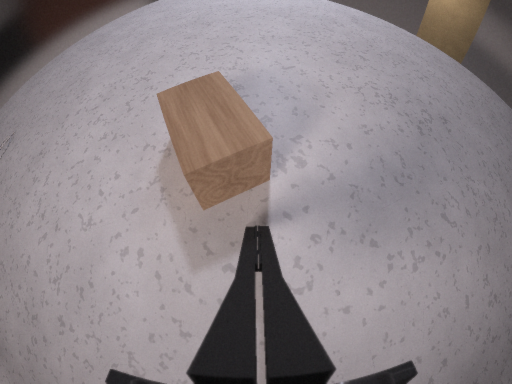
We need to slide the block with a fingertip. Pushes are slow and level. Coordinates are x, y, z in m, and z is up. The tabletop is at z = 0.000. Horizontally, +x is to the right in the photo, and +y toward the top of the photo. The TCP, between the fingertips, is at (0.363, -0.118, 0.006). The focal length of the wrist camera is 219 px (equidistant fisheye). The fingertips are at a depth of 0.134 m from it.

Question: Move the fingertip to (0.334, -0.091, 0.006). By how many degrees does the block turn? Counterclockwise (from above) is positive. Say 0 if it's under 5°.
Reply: -8

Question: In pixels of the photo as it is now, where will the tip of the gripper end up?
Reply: (214, 190)
